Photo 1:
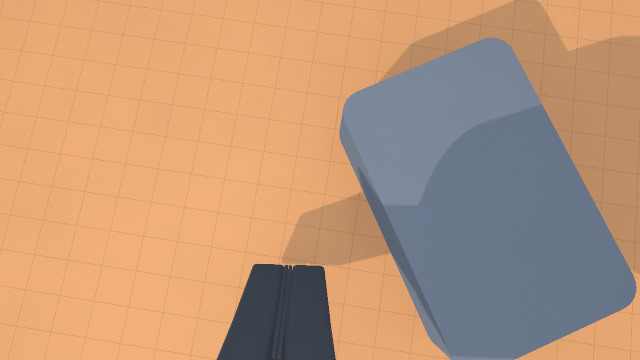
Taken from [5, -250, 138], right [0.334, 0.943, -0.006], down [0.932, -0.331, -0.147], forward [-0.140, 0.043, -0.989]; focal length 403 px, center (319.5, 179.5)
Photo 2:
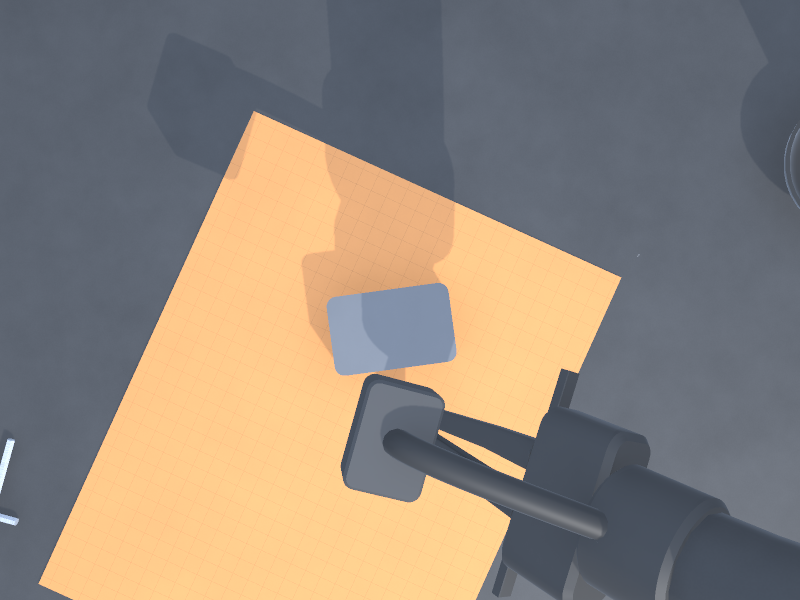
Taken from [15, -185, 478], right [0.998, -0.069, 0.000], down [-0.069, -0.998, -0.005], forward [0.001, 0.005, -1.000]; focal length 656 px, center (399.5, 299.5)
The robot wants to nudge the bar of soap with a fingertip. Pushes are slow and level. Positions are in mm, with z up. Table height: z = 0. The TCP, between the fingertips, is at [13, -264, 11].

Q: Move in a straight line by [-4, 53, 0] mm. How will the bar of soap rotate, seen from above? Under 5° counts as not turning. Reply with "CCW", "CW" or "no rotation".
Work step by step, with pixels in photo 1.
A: The push goes from [288, 278] to [444, 208].
In photo 1, it goes mostly right.
The center of mass is at [468, 200].
The push's line passes through the center of mass.
Pushing right, through the center of mass, slides it with almost no turn.
Answer: no rotation

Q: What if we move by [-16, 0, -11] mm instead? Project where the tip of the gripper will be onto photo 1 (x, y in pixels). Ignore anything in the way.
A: [276, 230]

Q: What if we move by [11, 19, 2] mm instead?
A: [360, 294]

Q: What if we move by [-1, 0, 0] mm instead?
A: [287, 275]

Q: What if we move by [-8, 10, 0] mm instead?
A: [310, 242]

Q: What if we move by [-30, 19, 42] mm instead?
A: [309, 134]
